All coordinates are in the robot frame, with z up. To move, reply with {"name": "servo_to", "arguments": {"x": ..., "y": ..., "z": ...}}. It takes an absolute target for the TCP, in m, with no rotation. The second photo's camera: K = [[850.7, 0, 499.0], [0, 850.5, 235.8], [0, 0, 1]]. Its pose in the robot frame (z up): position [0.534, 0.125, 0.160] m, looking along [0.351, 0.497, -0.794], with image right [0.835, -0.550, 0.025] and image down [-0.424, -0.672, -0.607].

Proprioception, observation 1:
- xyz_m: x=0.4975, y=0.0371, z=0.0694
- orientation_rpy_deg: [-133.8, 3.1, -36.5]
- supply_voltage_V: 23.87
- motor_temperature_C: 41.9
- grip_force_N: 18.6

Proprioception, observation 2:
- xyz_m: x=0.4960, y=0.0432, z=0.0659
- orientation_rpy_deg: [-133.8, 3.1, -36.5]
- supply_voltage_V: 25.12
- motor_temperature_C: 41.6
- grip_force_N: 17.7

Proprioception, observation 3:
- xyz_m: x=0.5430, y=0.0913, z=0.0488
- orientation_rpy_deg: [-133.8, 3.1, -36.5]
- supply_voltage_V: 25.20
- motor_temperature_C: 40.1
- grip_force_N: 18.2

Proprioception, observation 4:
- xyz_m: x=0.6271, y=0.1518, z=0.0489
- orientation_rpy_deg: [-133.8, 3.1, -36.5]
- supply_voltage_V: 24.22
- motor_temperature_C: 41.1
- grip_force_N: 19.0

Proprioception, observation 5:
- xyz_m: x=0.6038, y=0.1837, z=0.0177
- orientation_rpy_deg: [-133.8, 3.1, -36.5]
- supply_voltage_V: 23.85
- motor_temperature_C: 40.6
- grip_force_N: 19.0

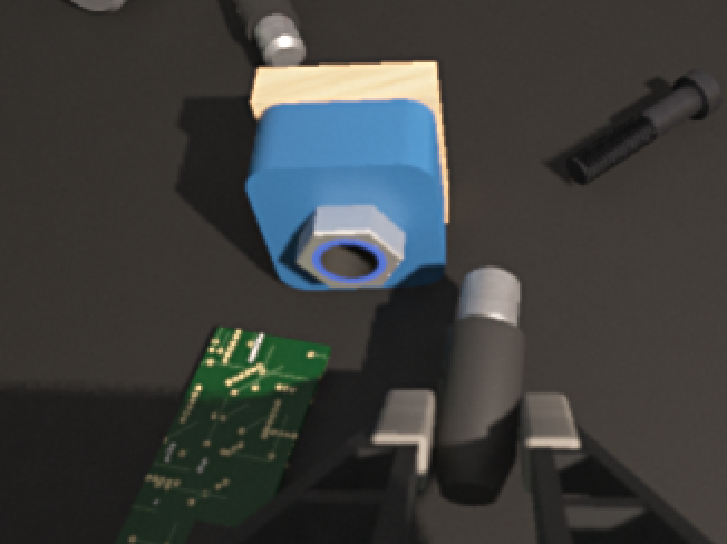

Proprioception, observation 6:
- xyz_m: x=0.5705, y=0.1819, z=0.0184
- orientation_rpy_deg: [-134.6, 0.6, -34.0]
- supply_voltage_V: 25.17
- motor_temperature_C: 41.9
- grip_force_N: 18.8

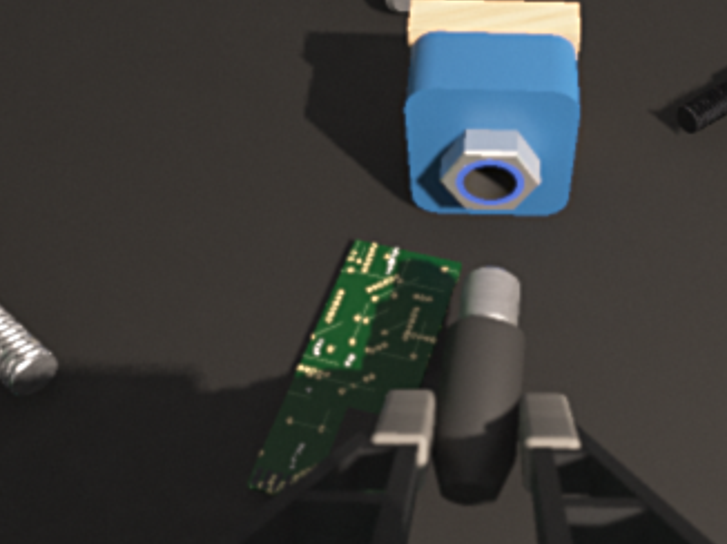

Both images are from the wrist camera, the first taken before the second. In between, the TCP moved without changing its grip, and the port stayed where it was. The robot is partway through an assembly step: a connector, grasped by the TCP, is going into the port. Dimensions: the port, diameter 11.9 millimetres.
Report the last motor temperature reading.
41.9 C
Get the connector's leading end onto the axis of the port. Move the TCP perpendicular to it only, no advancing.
{"name": "servo_to", "arguments": {"x": 0.5698, "y": 0.1824, "z": 0.0182}}
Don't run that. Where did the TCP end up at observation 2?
x=0.4960, y=0.0432, z=0.0659
